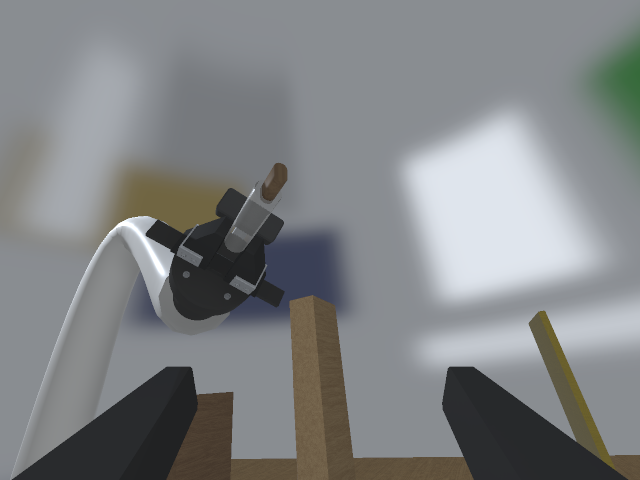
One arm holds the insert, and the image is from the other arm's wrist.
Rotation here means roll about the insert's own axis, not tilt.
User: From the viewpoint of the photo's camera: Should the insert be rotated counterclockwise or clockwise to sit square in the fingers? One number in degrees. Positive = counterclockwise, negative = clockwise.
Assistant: -26

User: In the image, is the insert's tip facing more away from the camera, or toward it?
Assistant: toward
